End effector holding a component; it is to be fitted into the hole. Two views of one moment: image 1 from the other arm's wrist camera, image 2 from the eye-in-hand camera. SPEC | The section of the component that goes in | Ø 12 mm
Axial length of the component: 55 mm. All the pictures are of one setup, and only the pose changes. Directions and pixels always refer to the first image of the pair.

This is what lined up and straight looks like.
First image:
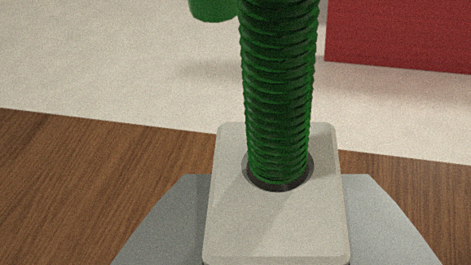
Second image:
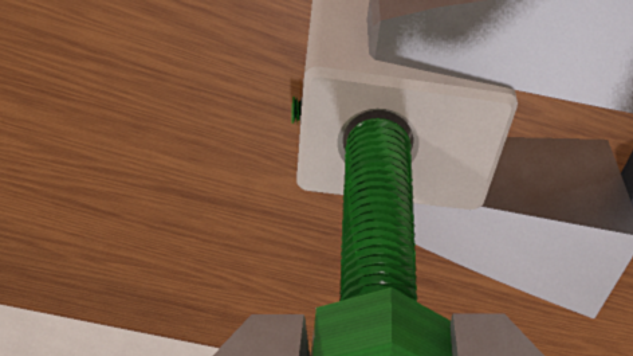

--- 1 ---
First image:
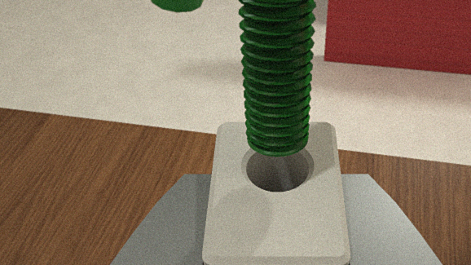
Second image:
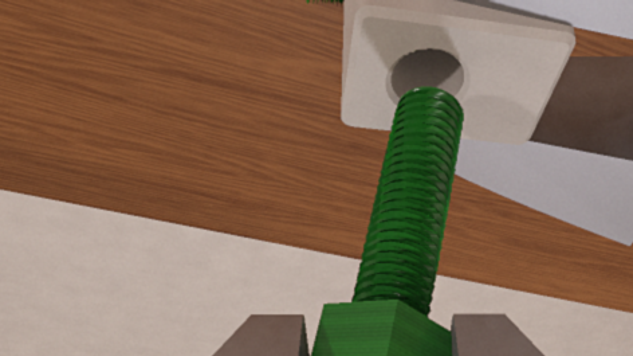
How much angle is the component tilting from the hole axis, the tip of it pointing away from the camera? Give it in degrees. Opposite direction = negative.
-10
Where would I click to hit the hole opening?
(277, 164)
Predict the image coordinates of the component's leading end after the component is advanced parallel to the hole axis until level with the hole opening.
(277, 165)

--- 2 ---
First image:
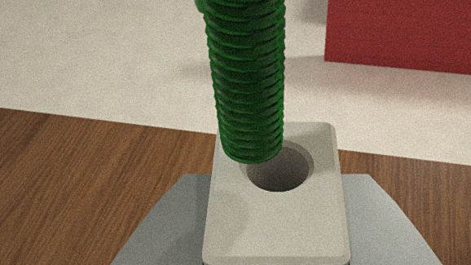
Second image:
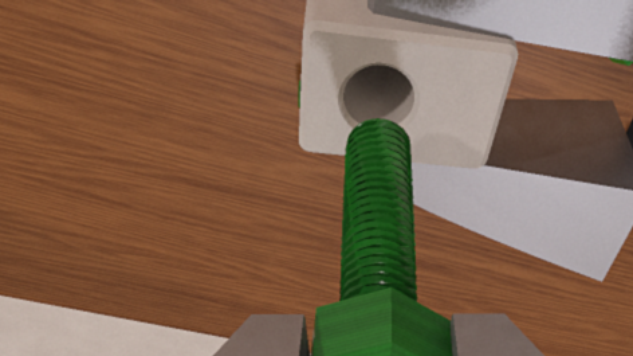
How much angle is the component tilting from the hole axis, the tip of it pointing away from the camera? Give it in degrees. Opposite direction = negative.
0
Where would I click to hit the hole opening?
(277, 164)
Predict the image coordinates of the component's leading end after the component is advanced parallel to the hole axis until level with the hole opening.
(253, 166)
